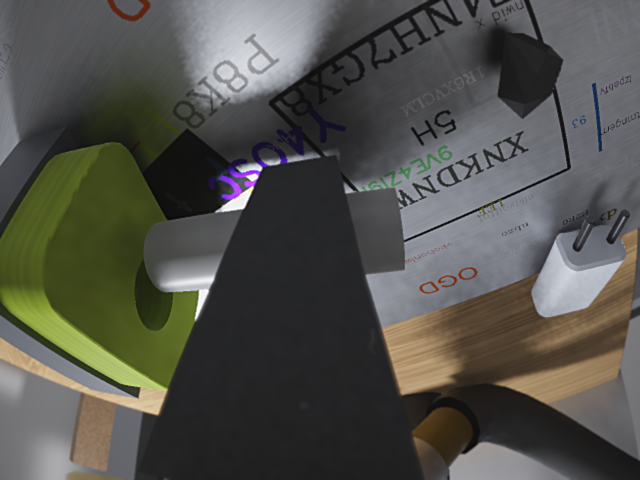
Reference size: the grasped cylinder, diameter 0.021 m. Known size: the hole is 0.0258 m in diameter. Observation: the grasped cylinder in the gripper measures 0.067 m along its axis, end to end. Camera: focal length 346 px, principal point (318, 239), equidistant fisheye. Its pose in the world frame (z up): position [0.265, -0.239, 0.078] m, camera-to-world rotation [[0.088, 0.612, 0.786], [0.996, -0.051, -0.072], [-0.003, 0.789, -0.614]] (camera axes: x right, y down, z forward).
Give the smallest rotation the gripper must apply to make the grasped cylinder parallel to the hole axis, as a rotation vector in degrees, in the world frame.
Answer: [0, 0, -8]
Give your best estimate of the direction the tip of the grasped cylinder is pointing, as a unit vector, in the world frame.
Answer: [0.11, -0.99, 0.00]
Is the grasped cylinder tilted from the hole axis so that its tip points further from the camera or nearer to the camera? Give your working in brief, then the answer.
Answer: If it were straight, the grasped cylinder would be seen about 61° from end-on
It's seen about 55° from end-on
Its back end leans 61 - 55 = 6° nearer to the camera, so its tip points further from the camera
So: Further
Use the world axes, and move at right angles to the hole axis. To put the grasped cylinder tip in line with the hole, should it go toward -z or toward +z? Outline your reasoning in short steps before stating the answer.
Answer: Move toward the bottom of the picture ≈ 11.0 mm, along [0.54, -0.01, 0.84]
Move further from the camera ≈ 8.4 mm, along [0.84, -0.02, -0.54]
z: 11.0 × 0.84 + 8.4 × -0.54 = 4.7 mm
So: +z
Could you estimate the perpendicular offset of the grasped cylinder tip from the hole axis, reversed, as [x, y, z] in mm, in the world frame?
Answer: [13.0, -0.3, 4.8]
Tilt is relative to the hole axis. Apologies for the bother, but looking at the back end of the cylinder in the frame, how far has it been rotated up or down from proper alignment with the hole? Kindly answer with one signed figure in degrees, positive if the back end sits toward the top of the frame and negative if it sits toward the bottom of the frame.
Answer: +4°
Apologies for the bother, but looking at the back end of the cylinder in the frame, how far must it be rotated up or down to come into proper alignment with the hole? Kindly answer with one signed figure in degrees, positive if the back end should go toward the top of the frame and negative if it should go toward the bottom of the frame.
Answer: -4°
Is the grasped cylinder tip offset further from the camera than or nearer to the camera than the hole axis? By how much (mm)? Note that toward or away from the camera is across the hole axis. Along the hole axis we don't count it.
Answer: 8.4 mm nearer
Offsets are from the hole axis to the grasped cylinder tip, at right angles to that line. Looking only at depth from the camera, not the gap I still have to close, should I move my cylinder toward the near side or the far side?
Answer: Toward the far side.
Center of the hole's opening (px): (155, 292)
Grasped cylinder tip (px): (165, 257)
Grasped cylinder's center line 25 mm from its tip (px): (240, 247)
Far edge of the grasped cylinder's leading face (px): (183, 258)
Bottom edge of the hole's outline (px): (157, 330)
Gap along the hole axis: 8.5 mm
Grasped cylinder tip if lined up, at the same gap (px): (178, 292)
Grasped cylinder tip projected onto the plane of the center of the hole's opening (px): (141, 257)
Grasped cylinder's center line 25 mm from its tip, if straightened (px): (244, 254)
